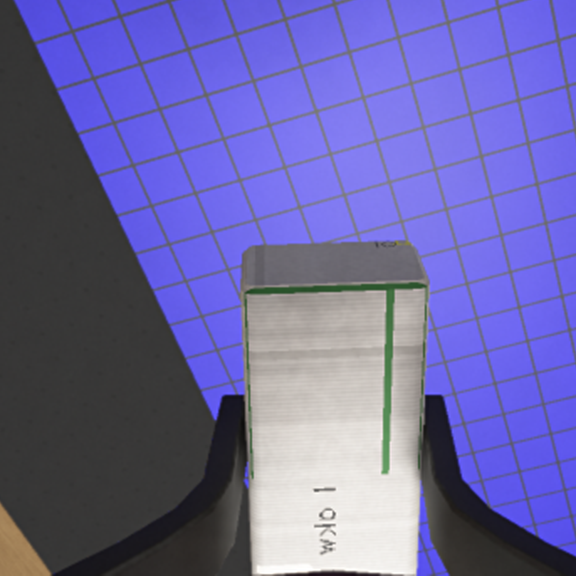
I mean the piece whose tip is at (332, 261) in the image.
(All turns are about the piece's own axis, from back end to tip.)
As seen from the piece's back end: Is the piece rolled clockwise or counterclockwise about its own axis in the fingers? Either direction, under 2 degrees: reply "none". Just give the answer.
clockwise
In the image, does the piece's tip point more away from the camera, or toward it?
toward
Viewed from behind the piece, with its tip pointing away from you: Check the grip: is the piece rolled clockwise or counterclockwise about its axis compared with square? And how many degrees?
clockwise, 4 degrees
